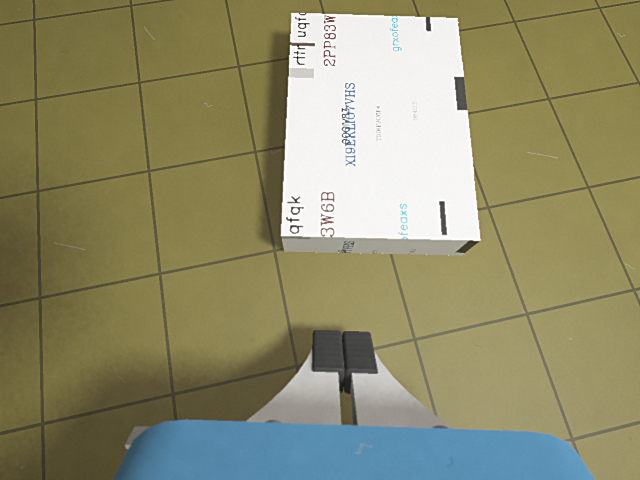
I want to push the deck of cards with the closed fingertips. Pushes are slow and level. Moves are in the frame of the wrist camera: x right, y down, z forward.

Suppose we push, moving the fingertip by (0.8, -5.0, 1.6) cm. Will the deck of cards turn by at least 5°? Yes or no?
No

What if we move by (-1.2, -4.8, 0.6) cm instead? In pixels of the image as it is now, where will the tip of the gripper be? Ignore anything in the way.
(306, 198)
